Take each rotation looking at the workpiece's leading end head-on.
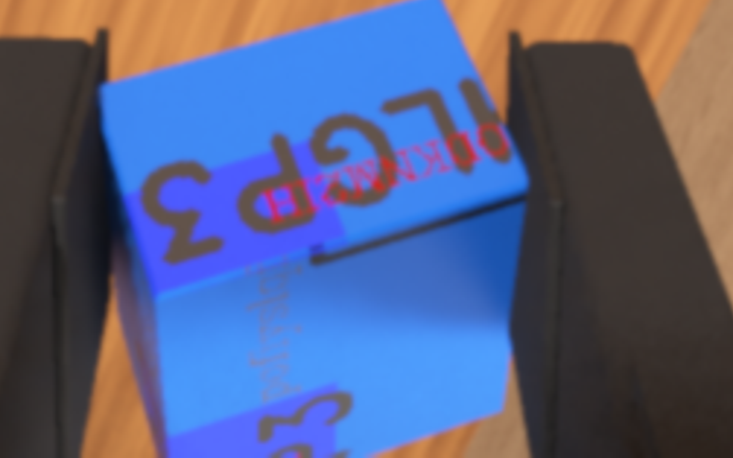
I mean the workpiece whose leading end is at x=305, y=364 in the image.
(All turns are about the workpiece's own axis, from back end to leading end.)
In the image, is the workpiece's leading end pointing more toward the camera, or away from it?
Away
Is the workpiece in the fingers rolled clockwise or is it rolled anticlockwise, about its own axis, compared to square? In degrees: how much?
Clockwise, 19°
